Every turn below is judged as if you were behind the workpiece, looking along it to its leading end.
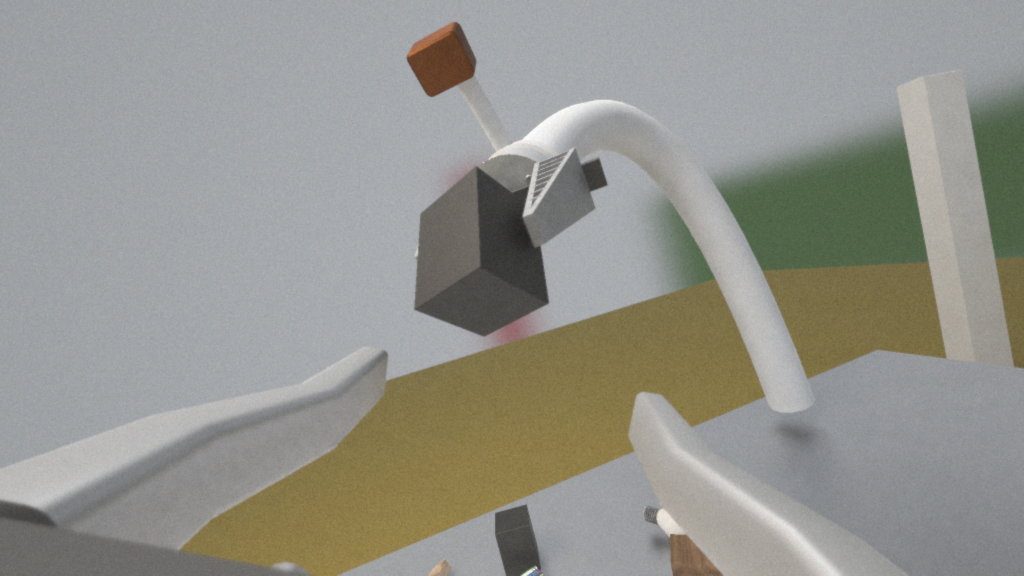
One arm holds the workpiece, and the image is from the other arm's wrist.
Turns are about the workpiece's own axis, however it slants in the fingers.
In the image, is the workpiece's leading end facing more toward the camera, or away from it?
Toward
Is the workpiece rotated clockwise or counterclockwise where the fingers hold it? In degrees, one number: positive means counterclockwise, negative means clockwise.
-20
